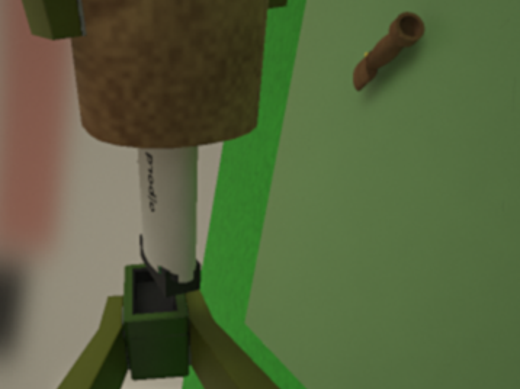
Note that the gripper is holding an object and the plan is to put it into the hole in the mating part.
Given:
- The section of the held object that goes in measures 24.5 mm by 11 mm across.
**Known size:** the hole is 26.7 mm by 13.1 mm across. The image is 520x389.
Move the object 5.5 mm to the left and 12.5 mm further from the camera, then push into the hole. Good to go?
No. Roll the object 16° clockwise, as seen from its rear end. Then make that move, and slide it straight in.
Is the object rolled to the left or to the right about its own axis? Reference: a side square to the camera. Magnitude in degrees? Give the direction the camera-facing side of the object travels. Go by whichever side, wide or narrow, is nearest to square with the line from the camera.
right, 20°
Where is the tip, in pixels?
[168, 274]
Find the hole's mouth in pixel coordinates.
[153, 288]
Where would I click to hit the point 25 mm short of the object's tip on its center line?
[167, 200]
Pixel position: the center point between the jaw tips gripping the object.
[160, 20]
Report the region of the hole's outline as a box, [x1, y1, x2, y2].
[134, 266, 174, 312]
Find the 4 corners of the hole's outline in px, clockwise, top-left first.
[134, 269], [168, 266], [174, 309], [135, 312]
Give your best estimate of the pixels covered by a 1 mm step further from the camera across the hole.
1.6
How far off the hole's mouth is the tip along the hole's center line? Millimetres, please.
13.9 mm
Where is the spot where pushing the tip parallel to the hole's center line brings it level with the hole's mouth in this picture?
[170, 308]
